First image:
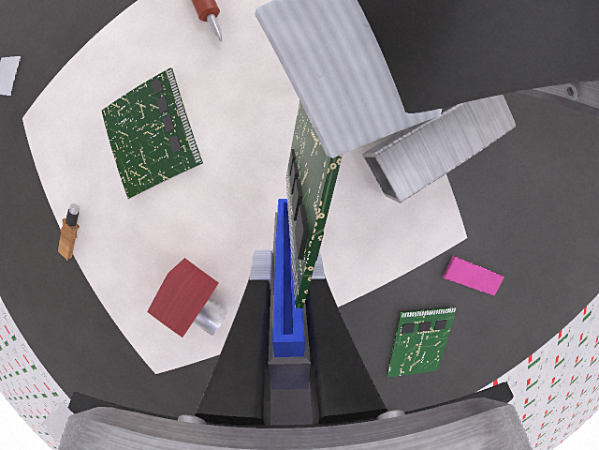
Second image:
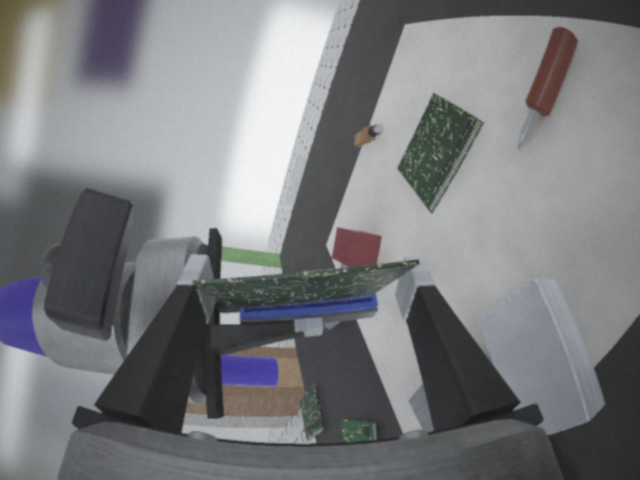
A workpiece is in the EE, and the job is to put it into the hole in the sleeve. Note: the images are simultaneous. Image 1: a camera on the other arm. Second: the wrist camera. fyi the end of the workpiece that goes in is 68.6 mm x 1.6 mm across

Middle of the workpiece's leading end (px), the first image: [291, 221]
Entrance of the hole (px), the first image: [286, 247]
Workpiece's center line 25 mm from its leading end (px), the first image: [306, 138]
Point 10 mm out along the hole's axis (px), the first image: [286, 220]
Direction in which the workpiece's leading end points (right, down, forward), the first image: [-0.18, 0.86, 0.48]
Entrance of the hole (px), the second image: [309, 305]
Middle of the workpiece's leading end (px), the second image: [303, 302]
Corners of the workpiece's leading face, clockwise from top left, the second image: [236, 306], [368, 293], [369, 296], [236, 309]
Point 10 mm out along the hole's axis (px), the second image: [309, 300]
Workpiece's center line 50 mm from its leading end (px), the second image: [307, 282]
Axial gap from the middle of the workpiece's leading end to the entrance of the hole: 12 mm
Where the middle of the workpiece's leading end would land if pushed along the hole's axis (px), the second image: [303, 308]
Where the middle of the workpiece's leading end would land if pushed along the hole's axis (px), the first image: [291, 253]

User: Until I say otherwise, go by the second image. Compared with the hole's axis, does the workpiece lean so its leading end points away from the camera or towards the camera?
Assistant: Away

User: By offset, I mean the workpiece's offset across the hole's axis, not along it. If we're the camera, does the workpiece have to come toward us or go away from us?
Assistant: away from us

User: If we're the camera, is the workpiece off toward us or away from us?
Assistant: toward us

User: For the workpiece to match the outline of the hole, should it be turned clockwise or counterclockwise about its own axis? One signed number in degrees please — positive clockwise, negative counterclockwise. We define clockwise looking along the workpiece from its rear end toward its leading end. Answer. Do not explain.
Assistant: 1

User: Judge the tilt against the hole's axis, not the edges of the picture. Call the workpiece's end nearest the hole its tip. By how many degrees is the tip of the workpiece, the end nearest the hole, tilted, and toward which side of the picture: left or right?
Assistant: 2° to the left

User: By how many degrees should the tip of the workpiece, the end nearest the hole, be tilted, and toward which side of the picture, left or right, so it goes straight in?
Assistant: 2° to the right

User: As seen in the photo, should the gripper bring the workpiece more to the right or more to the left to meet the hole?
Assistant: It should bring it more to the right.

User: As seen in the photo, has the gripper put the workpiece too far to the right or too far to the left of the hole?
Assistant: It has put it too far to the left.

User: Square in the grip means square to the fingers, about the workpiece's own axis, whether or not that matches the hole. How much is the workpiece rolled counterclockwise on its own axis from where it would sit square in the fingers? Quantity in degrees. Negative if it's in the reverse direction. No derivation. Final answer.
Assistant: 6
